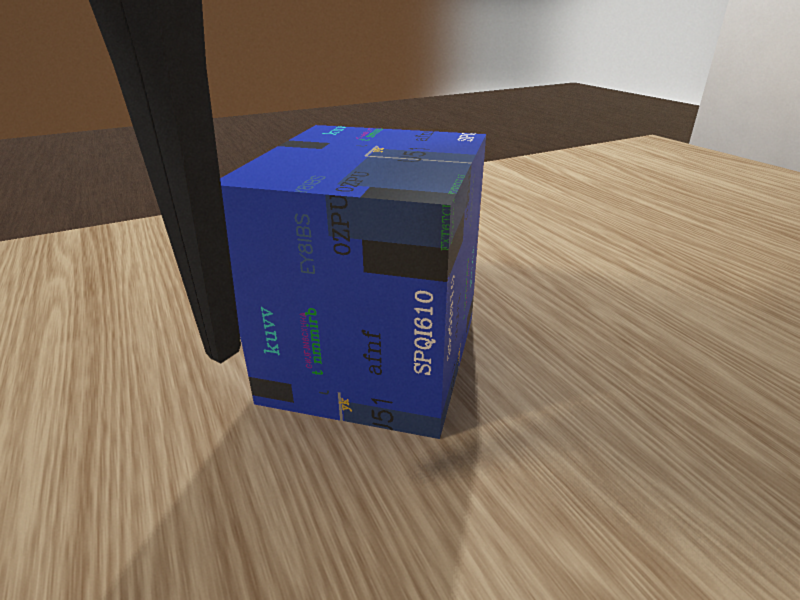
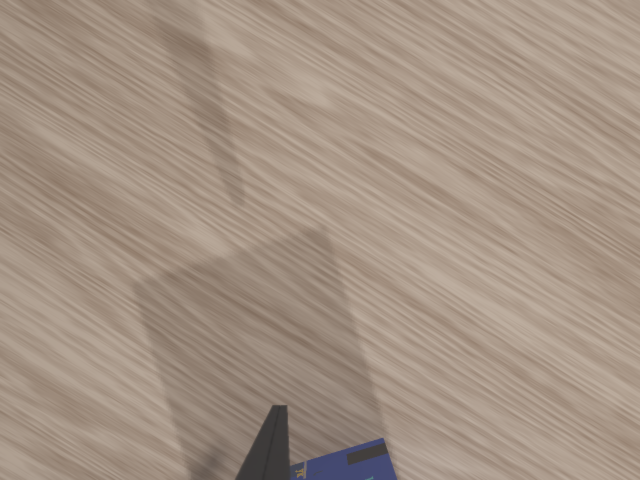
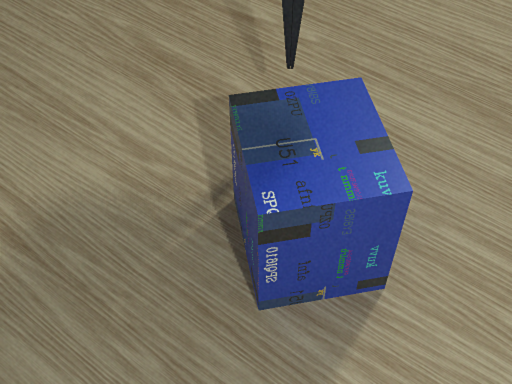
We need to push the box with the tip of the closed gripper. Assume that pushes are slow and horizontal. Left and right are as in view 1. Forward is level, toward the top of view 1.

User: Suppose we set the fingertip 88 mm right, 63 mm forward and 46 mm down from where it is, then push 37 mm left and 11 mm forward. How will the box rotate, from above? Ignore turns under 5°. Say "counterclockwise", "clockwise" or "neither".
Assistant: neither
